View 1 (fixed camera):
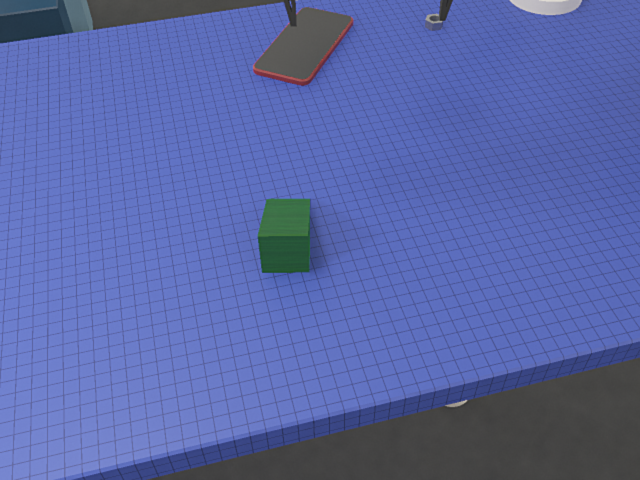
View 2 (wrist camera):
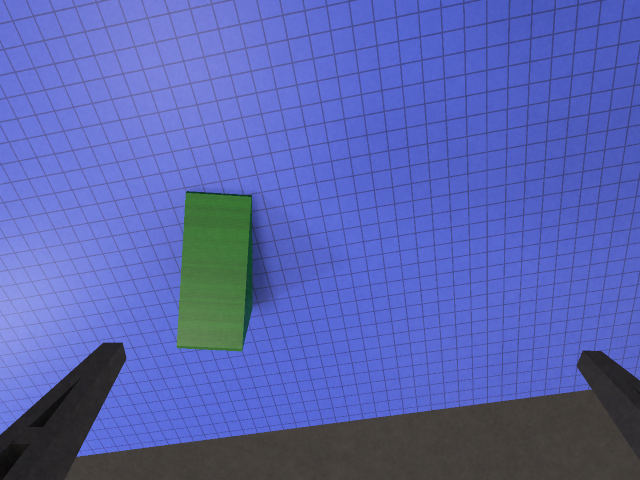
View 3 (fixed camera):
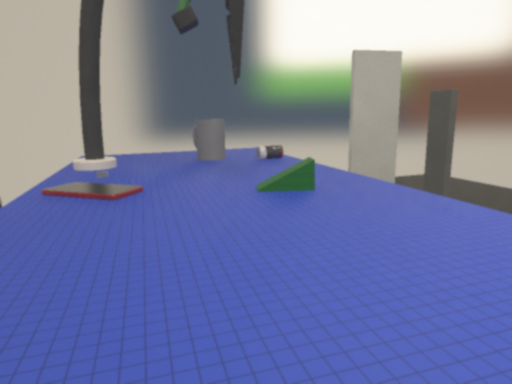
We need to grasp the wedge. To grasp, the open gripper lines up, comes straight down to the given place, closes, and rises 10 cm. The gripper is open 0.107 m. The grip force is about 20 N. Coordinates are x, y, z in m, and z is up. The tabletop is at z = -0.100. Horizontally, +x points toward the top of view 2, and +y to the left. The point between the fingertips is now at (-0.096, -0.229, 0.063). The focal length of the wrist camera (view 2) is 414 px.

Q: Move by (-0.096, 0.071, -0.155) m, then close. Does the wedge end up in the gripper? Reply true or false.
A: true

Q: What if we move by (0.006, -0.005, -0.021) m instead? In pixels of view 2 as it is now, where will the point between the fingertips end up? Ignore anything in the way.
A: (367, 284)

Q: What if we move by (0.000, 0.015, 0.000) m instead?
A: (290, 354)

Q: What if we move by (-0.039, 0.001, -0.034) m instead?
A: (339, 371)

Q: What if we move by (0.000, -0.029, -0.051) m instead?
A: (426, 250)

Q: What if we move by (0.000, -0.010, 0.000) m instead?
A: (395, 354)

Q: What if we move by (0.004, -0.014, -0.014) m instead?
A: (403, 304)

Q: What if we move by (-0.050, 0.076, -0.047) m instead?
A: (146, 368)
